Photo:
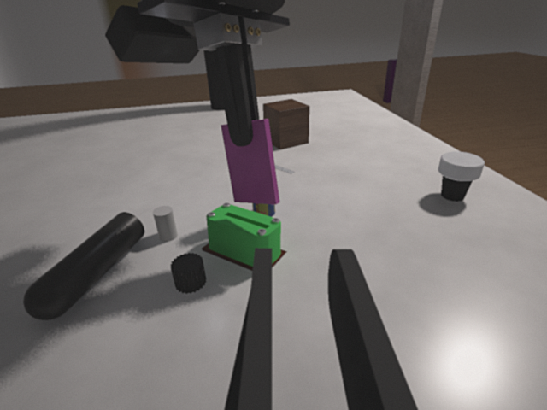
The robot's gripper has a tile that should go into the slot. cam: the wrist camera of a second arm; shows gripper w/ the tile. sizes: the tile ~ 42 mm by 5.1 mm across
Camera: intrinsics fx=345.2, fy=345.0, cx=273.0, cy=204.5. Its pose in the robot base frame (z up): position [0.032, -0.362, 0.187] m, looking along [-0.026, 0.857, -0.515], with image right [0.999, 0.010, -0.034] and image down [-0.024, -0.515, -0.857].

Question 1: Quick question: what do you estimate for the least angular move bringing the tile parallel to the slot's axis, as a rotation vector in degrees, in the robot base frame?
[12, 9, -1]
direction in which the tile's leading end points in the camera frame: [0.14, 0.96, 0.26]
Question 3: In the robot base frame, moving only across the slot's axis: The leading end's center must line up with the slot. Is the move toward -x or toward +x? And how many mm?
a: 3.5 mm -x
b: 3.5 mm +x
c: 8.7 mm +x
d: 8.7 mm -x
d
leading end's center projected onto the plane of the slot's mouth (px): [256, 223]
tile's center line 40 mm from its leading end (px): [248, 151]
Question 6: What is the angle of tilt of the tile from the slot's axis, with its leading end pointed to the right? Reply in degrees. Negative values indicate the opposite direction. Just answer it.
+8
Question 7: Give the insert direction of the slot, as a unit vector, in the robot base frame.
[-0.04, -0.07, -1.00]
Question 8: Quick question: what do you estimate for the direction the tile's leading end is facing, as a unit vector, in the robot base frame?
[0.11, -0.27, -0.96]
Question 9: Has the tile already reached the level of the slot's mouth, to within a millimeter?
no
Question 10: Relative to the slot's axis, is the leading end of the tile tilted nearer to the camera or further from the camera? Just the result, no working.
nearer
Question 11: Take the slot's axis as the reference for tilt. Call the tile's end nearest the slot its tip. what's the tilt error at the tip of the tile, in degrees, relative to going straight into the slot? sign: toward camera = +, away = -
+12°
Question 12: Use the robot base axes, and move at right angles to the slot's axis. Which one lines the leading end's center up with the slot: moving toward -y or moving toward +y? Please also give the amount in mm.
+y, 5.5 mm
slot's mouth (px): [246, 220]
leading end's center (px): [256, 202]
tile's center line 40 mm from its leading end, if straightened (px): [255, 153]
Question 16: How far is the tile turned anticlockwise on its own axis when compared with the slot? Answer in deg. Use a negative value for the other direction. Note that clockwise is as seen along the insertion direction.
-3
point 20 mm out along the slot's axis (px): [245, 198]
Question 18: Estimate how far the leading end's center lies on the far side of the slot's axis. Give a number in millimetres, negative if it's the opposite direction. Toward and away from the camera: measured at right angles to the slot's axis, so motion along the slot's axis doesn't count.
-6.2
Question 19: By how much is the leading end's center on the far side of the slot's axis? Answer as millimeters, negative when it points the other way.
-6.2
